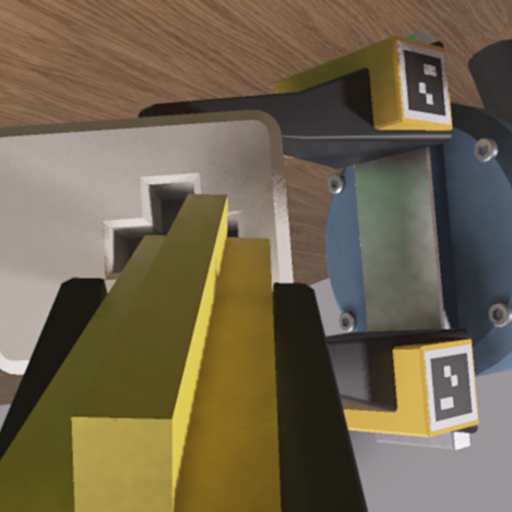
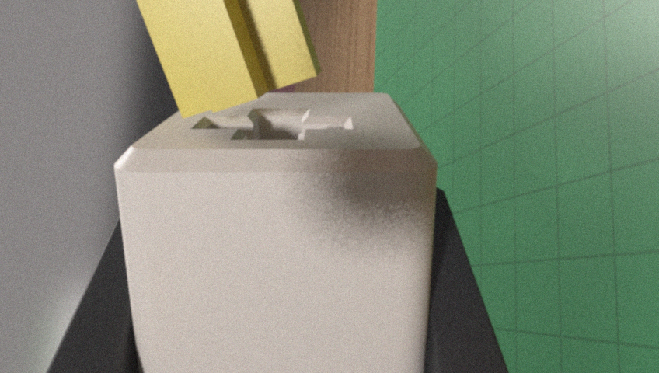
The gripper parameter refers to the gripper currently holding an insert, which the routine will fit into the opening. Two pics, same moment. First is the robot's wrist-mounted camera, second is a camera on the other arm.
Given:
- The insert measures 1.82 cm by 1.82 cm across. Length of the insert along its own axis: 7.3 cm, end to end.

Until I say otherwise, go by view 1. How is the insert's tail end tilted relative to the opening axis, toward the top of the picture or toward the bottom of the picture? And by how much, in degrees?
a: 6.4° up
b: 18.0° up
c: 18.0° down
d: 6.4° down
c

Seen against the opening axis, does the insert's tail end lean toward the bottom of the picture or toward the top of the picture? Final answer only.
down

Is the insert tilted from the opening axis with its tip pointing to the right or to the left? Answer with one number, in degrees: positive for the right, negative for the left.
1.2

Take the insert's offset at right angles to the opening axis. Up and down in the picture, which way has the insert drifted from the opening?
Down

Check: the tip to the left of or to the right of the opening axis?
right

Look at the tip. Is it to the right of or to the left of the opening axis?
right

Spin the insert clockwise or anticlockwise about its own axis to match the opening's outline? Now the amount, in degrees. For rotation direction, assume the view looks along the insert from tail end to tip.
anticlockwise, 5.7°

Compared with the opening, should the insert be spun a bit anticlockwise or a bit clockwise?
anticlockwise
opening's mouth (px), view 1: (174, 245)
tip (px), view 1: (207, 255)
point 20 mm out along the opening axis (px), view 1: (160, 233)
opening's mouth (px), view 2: (274, 122)
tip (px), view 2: (253, 94)
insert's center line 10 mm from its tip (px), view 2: (226, 18)
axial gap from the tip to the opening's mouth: 5 mm
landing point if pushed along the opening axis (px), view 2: (254, 129)
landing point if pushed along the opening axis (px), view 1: (209, 257)

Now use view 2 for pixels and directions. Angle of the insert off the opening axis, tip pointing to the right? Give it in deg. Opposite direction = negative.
17.4

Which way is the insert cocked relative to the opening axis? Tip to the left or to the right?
right

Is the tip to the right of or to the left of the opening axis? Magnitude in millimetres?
left, 3 mm
